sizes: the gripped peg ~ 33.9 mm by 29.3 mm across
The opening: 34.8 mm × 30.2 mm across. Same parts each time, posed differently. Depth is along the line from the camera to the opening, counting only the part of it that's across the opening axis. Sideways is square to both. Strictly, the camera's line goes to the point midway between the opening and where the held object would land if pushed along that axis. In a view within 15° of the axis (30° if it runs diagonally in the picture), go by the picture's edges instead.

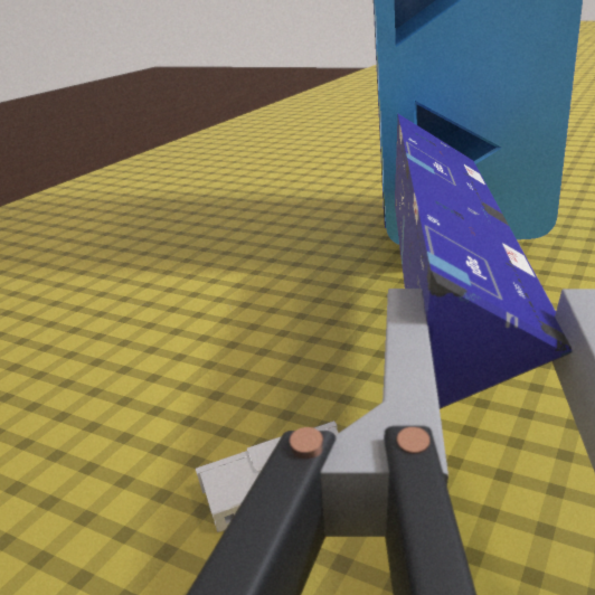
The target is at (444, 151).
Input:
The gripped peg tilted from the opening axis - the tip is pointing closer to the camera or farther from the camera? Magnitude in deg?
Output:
0 degrees
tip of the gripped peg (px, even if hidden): (421, 159)
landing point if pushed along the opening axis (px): (421, 157)

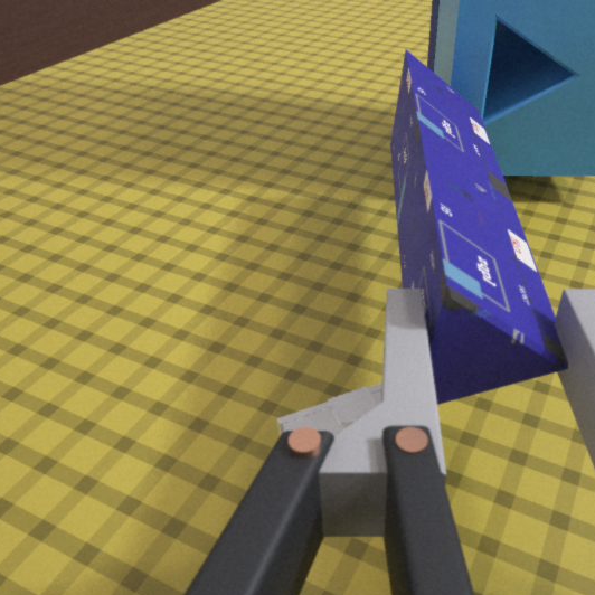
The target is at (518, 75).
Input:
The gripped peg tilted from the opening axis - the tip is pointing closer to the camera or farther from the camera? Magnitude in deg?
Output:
0 degrees
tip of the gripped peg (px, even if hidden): (424, 101)
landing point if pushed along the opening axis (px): (424, 100)

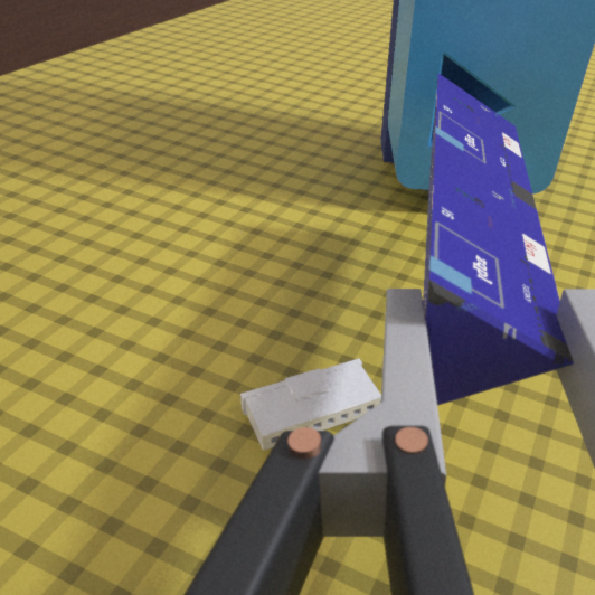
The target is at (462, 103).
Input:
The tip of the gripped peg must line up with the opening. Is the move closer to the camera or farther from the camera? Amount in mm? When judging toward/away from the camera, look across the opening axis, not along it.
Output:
3.9 mm farther
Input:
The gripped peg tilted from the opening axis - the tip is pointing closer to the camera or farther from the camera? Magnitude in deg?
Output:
6 degrees farther
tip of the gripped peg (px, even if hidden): (460, 122)
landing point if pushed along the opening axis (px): (451, 98)

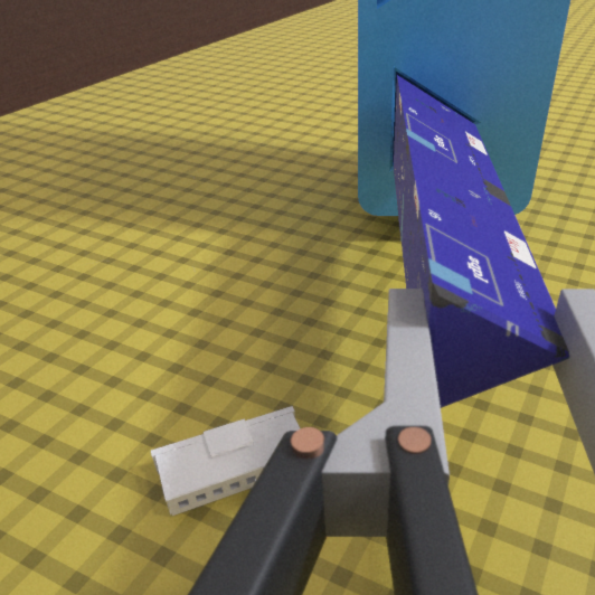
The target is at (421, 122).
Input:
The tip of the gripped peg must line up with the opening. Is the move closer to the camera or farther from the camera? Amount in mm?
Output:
0.0 mm
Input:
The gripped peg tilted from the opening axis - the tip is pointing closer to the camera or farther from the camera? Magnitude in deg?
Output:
0 degrees
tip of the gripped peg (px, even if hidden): (421, 123)
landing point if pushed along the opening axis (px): (421, 122)

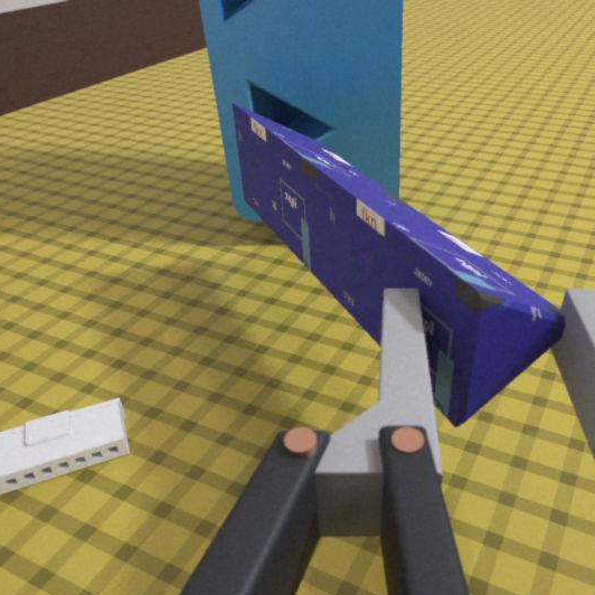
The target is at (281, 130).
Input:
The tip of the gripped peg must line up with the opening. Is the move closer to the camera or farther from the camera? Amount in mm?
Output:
0.7 mm farther
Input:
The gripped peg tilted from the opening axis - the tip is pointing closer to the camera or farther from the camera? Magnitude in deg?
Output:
13 degrees farther
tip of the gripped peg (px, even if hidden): (264, 148)
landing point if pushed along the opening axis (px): (272, 124)

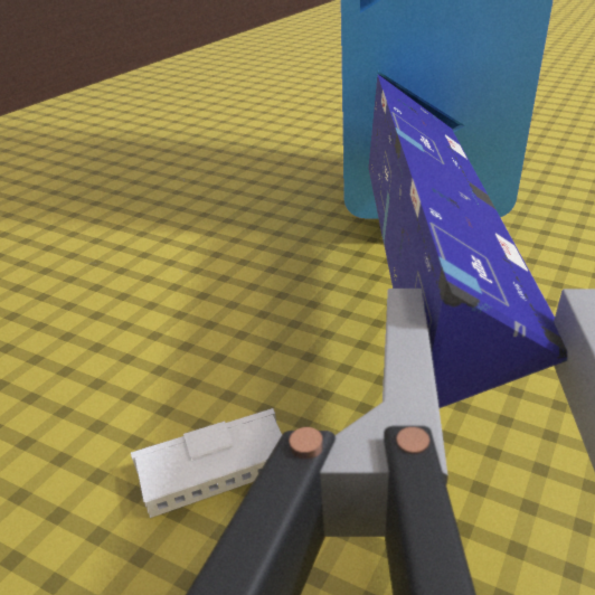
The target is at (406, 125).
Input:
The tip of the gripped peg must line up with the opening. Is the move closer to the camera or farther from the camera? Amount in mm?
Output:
1.8 mm farther
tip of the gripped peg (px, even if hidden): (398, 124)
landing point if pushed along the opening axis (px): (398, 122)

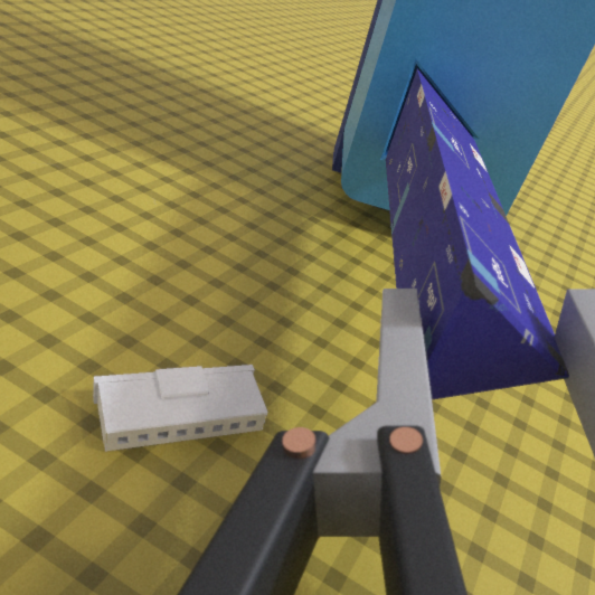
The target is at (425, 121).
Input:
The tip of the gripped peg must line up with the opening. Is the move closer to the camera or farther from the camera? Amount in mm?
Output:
0.1 mm farther
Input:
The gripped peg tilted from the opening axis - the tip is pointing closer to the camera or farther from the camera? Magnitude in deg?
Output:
0 degrees
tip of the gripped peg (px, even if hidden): (425, 123)
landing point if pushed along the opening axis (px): (424, 120)

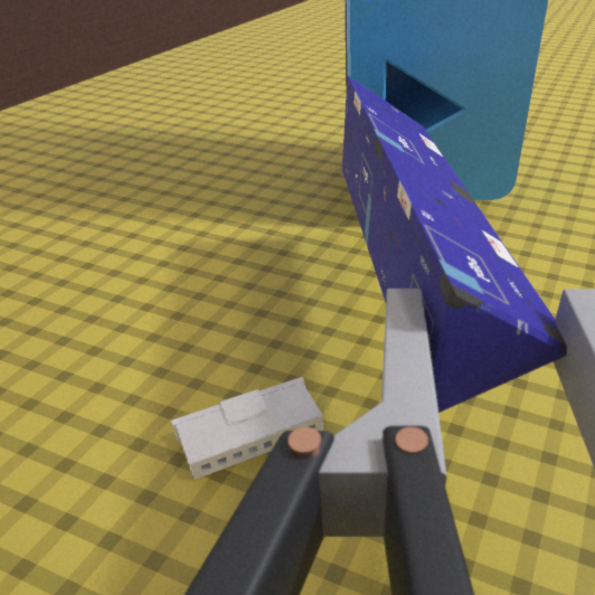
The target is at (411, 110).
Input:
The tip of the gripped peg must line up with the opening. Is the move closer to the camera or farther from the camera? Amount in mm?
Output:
4.9 mm farther
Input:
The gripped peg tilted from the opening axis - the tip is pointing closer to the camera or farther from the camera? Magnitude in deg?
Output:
2 degrees closer
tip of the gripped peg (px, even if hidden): (370, 124)
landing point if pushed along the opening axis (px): (368, 109)
